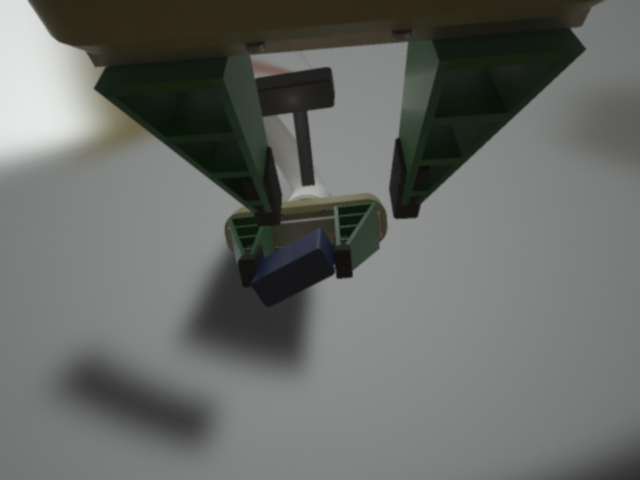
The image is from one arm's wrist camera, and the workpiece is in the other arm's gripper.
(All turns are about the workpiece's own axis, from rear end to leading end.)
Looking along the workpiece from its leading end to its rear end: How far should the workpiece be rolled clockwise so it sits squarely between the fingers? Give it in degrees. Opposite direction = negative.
23.0
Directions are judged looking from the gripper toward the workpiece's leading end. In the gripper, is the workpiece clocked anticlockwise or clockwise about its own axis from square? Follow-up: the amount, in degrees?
23.0 degrees clockwise
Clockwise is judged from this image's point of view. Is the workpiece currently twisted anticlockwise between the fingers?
yes
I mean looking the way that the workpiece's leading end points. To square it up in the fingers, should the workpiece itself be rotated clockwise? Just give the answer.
no
